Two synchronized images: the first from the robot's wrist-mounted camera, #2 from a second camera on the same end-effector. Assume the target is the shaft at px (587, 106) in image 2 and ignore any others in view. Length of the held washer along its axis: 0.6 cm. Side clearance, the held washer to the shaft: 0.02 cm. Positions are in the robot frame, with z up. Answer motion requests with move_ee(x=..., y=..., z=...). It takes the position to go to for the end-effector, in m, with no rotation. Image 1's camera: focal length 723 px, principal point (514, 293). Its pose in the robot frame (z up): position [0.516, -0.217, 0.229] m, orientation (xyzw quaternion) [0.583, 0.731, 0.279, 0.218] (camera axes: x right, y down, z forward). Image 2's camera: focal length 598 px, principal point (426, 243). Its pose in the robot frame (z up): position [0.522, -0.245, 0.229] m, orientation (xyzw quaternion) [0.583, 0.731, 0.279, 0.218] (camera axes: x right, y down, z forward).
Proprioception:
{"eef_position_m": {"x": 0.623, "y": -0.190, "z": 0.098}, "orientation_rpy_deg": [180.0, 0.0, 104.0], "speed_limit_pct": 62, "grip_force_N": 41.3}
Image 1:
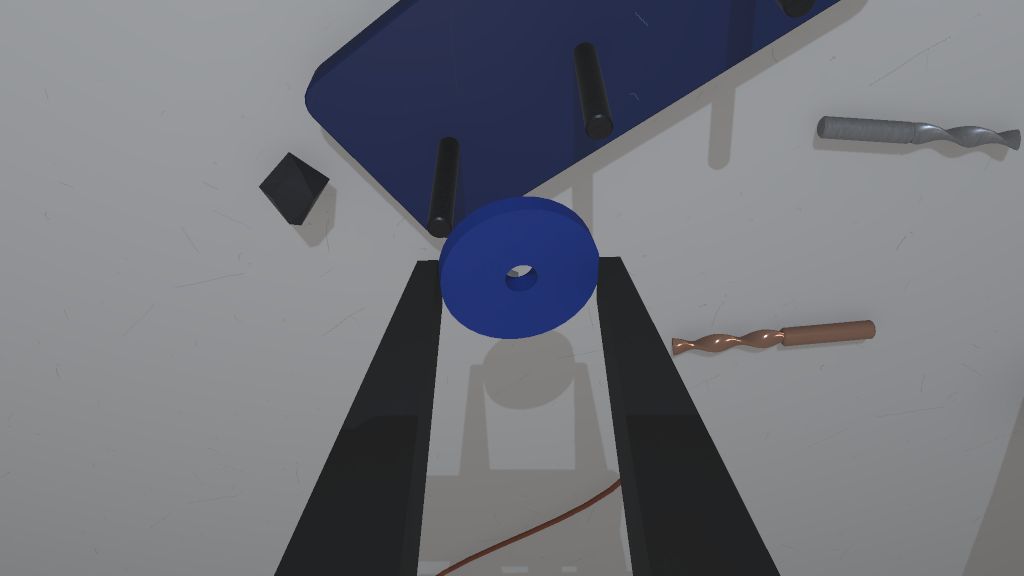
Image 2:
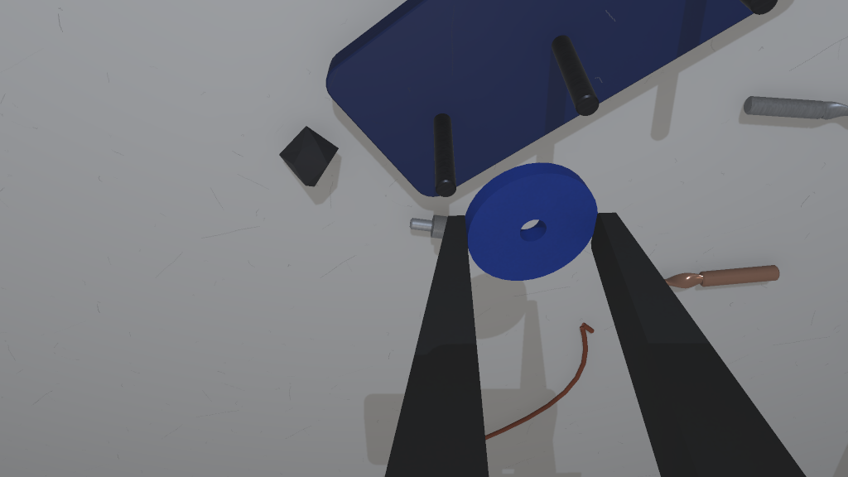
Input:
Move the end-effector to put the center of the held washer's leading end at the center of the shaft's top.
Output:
move_ee(x=0.601, y=-0.173, z=0.064)
